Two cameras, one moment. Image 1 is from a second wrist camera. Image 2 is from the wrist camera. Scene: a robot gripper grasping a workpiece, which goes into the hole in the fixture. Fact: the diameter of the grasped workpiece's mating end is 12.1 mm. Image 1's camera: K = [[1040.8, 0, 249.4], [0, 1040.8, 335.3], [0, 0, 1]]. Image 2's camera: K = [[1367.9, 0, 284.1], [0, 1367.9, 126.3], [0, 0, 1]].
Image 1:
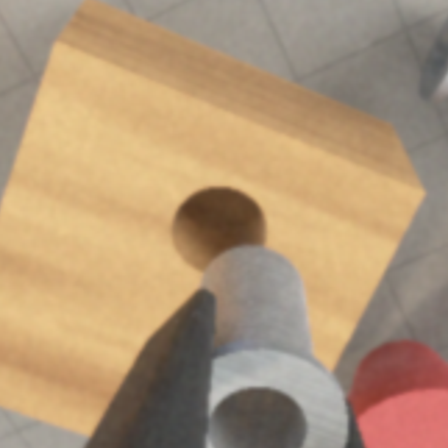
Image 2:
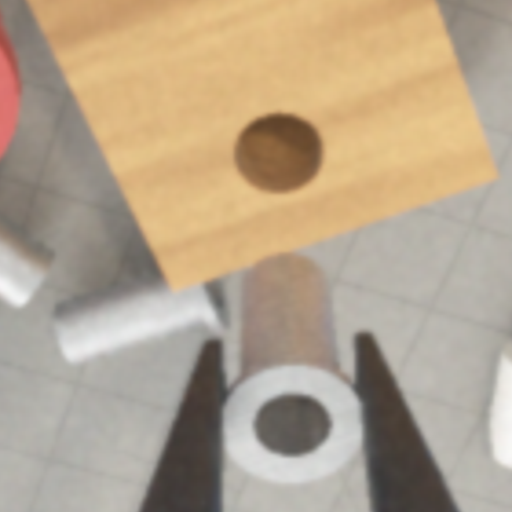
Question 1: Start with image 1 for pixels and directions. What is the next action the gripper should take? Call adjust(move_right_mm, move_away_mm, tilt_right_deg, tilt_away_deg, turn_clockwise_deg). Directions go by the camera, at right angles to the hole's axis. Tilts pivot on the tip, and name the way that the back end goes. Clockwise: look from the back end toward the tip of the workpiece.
adjust(-3.9, 4.2, 0, 0, 0)

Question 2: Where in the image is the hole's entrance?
[219, 231]

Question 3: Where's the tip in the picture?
[251, 294]

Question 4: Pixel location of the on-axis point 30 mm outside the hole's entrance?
[217, 329]

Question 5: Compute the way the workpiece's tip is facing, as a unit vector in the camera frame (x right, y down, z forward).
[-0.02, -0.46, 0.89]

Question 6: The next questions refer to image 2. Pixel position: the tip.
[285, 292]

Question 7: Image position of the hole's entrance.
[279, 153]

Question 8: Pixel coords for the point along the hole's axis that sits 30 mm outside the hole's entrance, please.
[284, 256]

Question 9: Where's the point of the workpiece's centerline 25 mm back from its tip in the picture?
[291, 408]

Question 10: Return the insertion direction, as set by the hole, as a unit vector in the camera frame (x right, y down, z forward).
[-0.03, -0.42, 0.90]

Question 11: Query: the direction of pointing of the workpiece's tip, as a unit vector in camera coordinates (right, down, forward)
[-0.03, -0.42, 0.90]

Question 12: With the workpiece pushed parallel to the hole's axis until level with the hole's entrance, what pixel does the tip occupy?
[280, 187]

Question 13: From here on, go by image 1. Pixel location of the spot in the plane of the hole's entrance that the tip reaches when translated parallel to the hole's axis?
[247, 203]
